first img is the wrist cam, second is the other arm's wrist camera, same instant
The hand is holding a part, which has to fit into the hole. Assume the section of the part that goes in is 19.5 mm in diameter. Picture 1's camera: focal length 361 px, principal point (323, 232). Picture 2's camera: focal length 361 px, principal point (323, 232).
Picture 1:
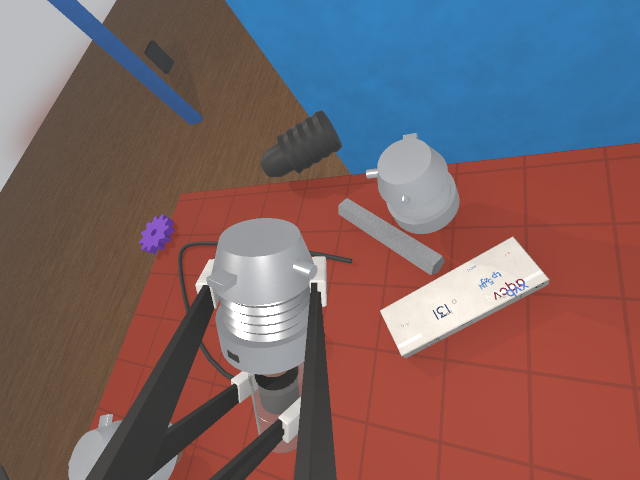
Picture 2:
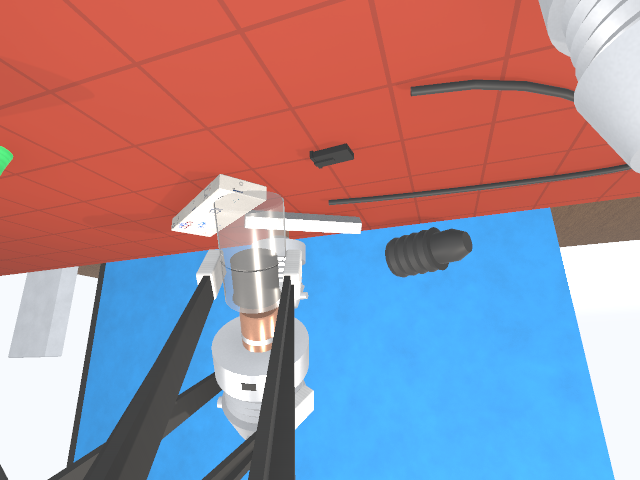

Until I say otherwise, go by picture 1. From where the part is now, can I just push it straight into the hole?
Yes. It's lined up and straight, so guide it straight in.
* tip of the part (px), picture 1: (274, 363)
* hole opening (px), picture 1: (276, 371)
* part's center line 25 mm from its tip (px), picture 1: (270, 327)
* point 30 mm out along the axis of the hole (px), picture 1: (271, 330)
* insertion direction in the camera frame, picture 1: [0.03, 0.88, 0.47]
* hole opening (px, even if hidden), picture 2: (257, 295)
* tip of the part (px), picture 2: (258, 306)
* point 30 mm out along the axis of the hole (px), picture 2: (261, 343)
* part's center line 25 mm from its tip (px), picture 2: (261, 346)
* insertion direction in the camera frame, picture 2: [0.00, -0.92, -0.39]
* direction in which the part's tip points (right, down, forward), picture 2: [0.01, -0.92, -0.40]
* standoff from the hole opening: 7 mm
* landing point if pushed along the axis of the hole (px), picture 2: (257, 295)
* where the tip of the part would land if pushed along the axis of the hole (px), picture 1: (275, 371)
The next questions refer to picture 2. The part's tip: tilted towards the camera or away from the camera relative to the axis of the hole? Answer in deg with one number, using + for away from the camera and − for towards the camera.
-1
